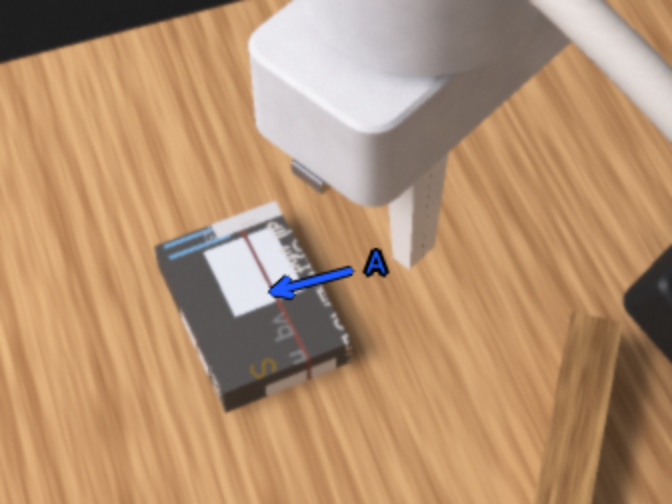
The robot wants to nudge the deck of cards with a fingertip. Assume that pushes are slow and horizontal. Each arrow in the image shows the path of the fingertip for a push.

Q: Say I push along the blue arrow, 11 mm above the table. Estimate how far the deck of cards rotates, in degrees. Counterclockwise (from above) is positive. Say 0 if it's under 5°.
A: 0

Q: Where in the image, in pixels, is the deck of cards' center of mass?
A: [251, 303]

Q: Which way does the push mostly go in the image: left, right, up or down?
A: left

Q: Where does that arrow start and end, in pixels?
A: From [350, 271] to [273, 291]
